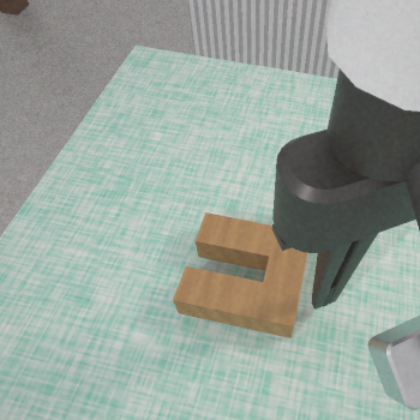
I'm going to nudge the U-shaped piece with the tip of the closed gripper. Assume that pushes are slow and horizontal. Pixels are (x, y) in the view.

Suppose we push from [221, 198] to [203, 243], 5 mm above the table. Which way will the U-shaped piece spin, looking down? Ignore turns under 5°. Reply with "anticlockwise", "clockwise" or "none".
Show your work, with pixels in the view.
In the view, it goes mostly down.
The center of mass is at [250, 273]. Projected to the push's height, it's at [250, 278].
The push's line passes left of the center of mass.
Pushing down, left of the center of mass, turns it counterclockwise.
Answer: anticlockwise
